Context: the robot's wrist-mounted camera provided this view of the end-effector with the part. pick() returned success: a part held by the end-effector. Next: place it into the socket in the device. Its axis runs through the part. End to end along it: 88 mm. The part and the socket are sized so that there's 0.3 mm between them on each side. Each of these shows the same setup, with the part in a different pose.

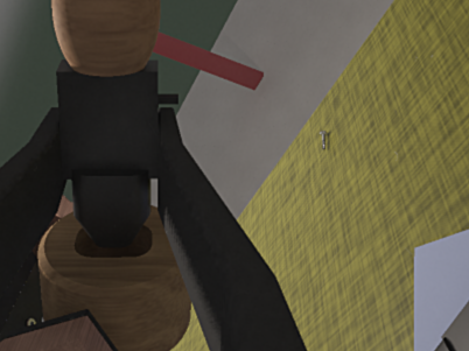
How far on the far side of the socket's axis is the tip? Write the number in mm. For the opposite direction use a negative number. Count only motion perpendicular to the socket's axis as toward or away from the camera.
0.0
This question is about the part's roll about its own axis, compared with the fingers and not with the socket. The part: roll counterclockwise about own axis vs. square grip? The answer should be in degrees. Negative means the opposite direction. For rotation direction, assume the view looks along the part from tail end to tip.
0
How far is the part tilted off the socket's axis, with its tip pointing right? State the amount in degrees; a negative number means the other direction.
0
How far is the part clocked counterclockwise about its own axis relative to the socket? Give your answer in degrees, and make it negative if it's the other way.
0
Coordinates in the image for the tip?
[113, 239]
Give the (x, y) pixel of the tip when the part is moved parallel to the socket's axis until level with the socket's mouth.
[113, 239]
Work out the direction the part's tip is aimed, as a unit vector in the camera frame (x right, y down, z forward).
[-0.01, 0.94, 0.35]

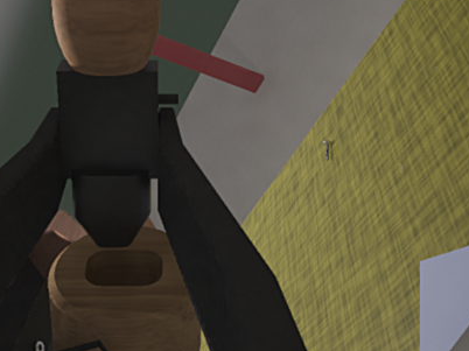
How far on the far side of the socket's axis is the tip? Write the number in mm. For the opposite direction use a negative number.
+3.7
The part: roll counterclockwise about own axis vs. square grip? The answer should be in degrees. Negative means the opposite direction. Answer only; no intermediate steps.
0
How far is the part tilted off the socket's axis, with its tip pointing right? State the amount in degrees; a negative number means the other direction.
0
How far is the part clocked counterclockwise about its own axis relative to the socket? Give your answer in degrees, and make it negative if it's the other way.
0
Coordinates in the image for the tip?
[113, 239]
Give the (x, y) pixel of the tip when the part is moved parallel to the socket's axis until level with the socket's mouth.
[114, 260]
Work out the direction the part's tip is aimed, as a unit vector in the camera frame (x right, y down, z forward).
[-0.01, 0.94, 0.35]

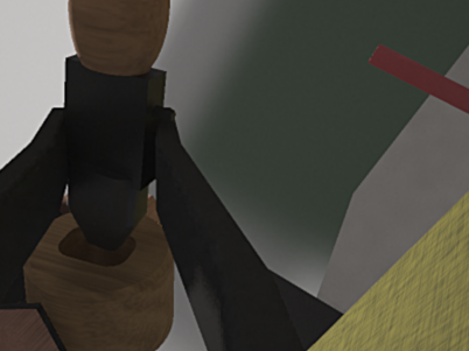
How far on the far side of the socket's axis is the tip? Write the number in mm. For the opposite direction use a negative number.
-4.4
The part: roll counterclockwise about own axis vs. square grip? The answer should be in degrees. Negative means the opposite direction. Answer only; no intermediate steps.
-30
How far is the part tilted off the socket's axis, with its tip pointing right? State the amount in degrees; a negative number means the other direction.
-5
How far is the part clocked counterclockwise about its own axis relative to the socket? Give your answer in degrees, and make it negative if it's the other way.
-7
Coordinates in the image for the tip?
[105, 240]
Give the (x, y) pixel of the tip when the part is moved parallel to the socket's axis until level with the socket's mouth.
[105, 253]
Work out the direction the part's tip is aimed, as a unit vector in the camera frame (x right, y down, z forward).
[-0.09, 0.94, 0.33]

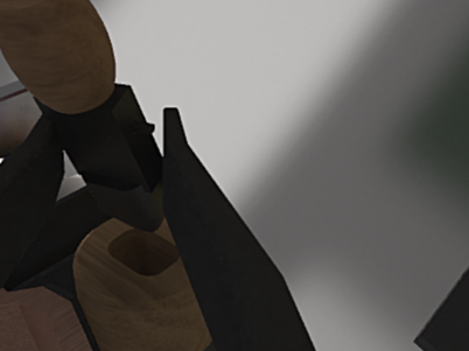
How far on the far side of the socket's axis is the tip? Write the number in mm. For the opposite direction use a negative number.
+1.6
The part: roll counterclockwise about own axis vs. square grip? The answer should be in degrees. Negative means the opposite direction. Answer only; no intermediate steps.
-29
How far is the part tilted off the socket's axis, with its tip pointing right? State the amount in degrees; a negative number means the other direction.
+15
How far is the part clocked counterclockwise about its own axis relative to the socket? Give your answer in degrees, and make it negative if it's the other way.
+13
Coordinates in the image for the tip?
[147, 219]
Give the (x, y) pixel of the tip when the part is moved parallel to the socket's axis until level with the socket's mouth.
[149, 246]
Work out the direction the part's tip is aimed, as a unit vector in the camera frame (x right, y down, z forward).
[0.28, 0.74, 0.61]

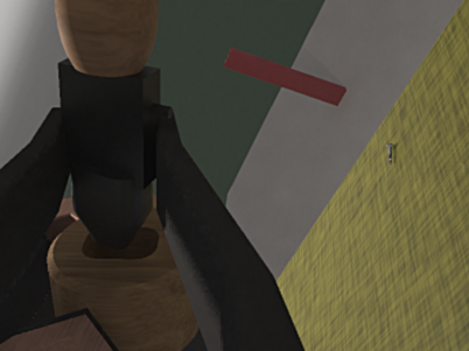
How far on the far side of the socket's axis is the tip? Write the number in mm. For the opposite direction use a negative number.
-2.3
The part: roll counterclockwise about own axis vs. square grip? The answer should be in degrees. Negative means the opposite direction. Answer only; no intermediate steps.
-28
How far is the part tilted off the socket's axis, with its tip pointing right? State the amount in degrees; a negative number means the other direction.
-4
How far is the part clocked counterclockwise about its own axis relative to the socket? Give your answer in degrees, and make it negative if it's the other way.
-21
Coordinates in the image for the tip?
[113, 239]
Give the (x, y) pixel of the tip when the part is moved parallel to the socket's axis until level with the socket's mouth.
[114, 247]
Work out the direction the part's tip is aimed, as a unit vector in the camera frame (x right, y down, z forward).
[-0.01, 0.94, 0.35]

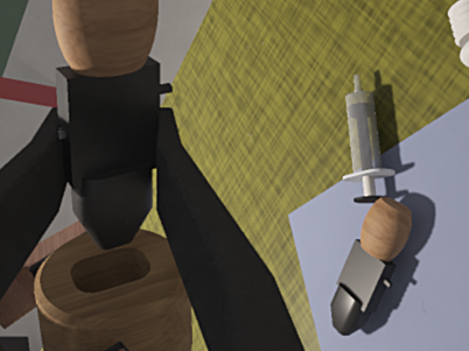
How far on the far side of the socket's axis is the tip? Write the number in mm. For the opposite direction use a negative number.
+4.3
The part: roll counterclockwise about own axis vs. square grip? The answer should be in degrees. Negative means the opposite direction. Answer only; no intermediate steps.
+27
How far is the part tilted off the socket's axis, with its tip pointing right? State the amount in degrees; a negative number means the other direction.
-3
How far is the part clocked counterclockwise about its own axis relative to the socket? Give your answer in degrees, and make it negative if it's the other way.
+5
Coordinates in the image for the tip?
[113, 239]
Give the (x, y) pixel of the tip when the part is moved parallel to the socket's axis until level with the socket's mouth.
[115, 259]
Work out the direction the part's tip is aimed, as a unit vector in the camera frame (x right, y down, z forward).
[-0.01, 0.94, 0.35]

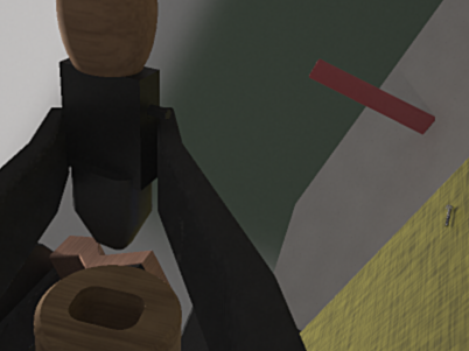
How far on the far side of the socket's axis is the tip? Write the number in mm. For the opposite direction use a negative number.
-0.6
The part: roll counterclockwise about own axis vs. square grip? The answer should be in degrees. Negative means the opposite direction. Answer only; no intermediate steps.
-32
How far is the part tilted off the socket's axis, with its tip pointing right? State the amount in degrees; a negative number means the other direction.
+1
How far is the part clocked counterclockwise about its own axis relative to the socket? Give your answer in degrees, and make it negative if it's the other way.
-15
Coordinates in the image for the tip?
[113, 239]
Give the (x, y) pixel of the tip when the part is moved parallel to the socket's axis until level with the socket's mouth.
[114, 308]
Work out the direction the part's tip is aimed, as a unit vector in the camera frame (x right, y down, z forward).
[-0.01, 0.94, 0.35]

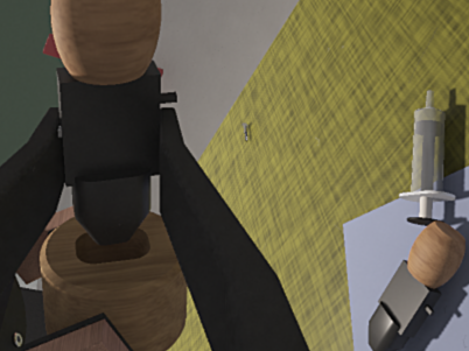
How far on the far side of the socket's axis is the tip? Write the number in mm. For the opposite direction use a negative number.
-3.2
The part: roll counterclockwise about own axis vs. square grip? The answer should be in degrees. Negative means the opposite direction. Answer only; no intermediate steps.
+13
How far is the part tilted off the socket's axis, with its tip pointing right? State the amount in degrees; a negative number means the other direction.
0
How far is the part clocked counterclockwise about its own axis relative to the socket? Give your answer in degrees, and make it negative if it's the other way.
+3
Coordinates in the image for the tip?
[112, 235]
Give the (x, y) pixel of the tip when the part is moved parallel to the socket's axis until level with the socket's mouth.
[112, 251]
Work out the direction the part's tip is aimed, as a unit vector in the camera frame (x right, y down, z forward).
[-0.03, 0.90, 0.44]
